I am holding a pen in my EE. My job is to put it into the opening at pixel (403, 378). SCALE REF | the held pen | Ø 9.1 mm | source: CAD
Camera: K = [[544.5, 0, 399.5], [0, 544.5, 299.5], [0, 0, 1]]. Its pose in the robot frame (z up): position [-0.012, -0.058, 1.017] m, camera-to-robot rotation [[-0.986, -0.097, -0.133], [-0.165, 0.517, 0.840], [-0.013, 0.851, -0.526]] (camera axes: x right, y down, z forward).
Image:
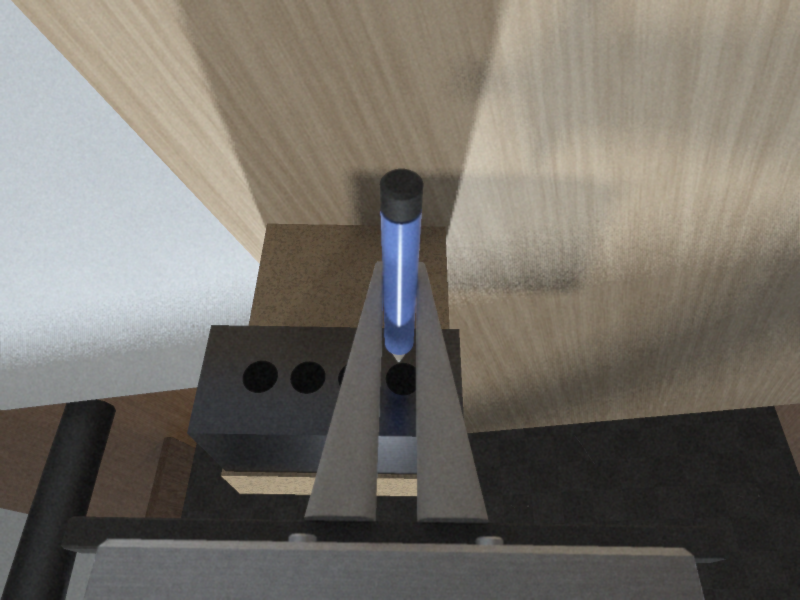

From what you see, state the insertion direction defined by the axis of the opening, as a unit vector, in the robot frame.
[-0.15, 0.99, 0.00]
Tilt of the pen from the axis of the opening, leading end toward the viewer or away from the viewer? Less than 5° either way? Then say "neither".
neither
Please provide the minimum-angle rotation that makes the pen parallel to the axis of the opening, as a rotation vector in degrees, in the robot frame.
[0, 0, 0]
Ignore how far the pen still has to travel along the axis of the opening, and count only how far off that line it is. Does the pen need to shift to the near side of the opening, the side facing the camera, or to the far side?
near
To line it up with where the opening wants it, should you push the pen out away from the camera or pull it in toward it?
Pull in
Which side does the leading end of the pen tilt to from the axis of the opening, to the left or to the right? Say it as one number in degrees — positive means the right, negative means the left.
0
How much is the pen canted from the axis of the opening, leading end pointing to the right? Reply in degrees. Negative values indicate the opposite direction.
0
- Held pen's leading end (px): (398, 360)
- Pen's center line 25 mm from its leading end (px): (399, 324)
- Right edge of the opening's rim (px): (420, 379)
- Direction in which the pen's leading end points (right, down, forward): [-0.01, 0.53, 0.85]
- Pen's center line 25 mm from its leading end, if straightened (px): (399, 324)
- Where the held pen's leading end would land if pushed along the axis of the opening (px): (398, 362)
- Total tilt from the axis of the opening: 0°
